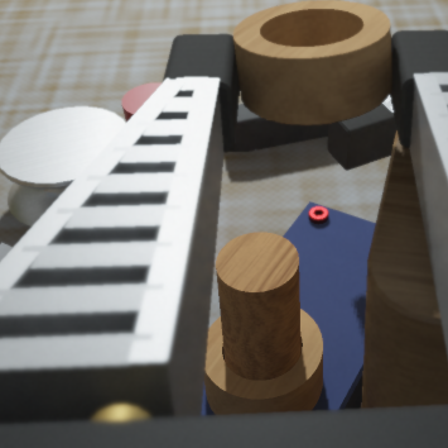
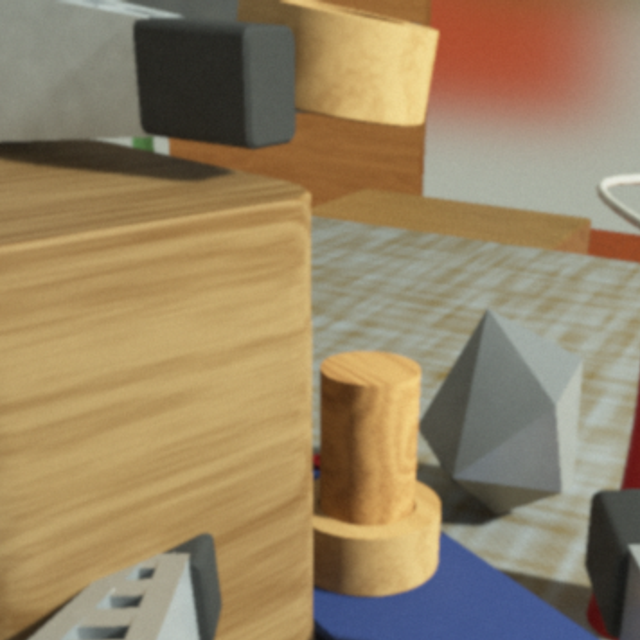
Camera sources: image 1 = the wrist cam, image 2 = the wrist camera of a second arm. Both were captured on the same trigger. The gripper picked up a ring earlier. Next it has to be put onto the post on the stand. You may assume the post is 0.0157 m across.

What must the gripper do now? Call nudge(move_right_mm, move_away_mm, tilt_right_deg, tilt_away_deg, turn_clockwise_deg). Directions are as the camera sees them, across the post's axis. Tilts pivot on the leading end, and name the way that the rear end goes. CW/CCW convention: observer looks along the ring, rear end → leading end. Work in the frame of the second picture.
nudge(6.5, 9.4, -8, 0, 0)
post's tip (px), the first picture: (257, 260)
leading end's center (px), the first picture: (316, 89)
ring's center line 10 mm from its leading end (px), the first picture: (312, 32)
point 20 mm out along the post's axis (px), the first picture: (252, 177)
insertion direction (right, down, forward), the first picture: [-0.01, 0.86, 0.51]
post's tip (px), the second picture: (370, 367)
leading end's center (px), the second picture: (328, 104)
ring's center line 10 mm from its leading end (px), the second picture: (339, 19)
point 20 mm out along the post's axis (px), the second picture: (373, 237)
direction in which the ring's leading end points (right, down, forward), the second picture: [-0.19, 0.86, 0.47]
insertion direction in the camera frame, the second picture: [-0.06, 0.87, 0.49]
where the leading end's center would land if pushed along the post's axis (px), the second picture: (327, 387)
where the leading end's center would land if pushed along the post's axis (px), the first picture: (317, 263)
